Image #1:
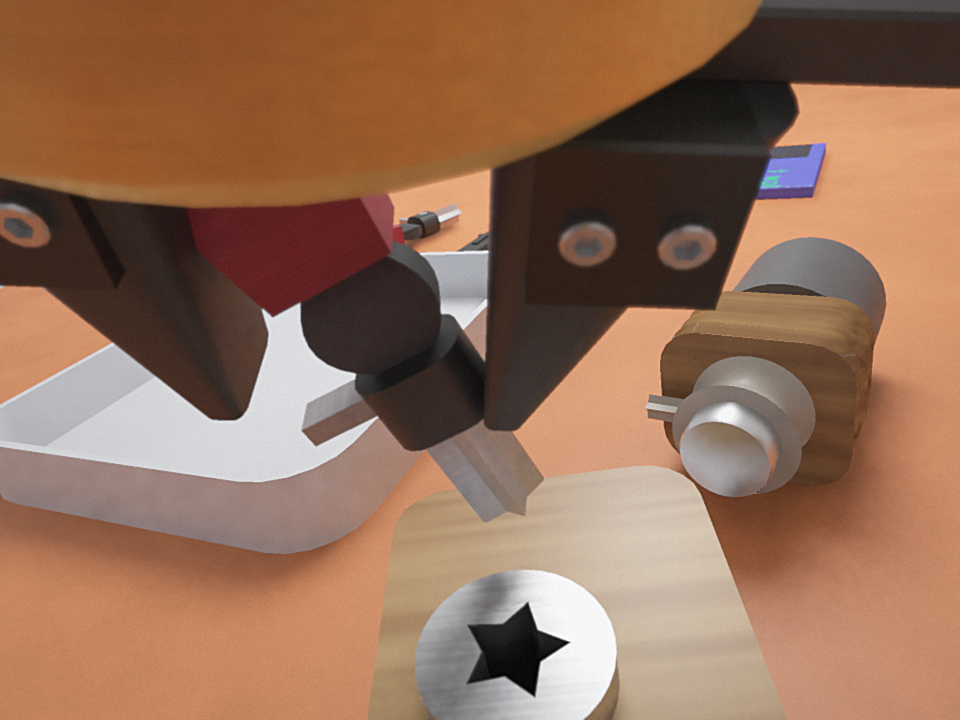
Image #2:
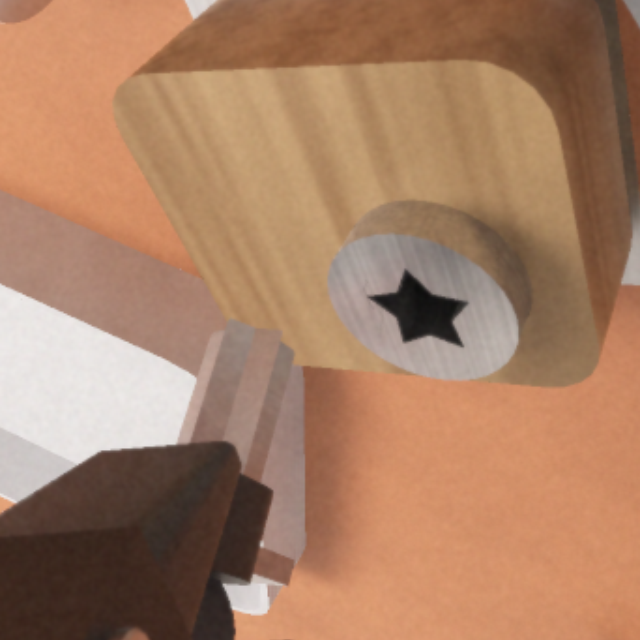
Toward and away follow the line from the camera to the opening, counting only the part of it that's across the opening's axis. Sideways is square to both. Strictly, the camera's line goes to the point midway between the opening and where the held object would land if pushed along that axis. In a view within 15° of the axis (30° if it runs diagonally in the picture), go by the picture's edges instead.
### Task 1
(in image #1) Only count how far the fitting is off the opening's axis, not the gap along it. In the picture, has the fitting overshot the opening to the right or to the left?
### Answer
It has overshot to the right.
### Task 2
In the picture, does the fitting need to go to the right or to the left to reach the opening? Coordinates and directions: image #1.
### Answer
It needs to go to the left.
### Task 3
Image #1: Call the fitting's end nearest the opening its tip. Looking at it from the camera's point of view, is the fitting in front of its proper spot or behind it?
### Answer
behind
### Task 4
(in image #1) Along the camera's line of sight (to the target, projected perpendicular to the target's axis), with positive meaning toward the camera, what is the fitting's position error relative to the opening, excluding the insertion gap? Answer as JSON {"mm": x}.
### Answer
{"mm": -20}
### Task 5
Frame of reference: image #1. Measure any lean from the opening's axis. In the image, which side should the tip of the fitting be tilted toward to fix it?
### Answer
Left
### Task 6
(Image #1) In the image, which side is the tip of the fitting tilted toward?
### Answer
Right
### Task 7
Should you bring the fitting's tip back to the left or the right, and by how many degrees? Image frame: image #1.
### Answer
The left, 20°
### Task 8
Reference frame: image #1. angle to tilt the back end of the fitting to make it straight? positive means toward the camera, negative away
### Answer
-2°
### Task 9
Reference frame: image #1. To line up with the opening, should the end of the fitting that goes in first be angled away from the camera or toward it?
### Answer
toward
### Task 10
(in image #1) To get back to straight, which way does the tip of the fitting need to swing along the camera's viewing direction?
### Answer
Toward the camera
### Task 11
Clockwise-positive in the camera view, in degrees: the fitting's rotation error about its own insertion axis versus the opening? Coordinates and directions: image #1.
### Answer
-3°
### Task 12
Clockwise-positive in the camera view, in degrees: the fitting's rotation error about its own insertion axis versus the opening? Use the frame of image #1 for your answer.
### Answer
-3°
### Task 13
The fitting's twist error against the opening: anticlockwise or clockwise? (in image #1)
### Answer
The twist error is anticlockwise.
